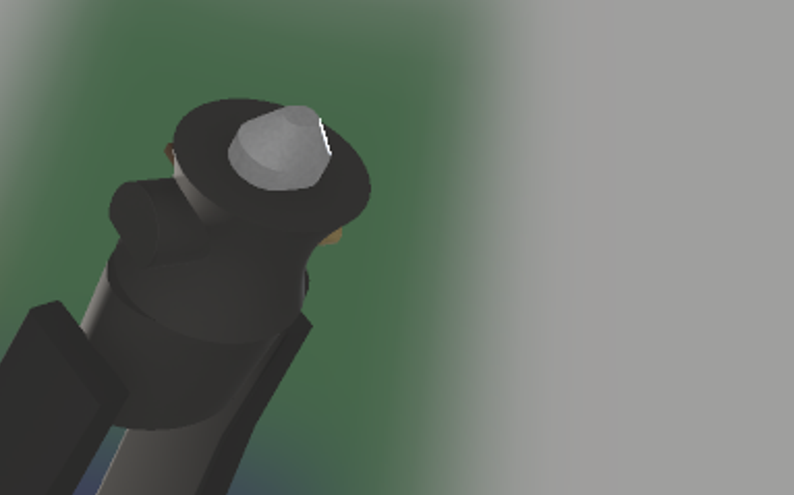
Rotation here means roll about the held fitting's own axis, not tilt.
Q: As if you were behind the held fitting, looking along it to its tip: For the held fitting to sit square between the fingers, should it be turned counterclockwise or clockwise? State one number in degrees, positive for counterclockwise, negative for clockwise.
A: -9

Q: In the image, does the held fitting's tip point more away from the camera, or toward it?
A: Toward

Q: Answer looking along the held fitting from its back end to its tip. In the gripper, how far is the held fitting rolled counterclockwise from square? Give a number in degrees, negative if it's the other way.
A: 9
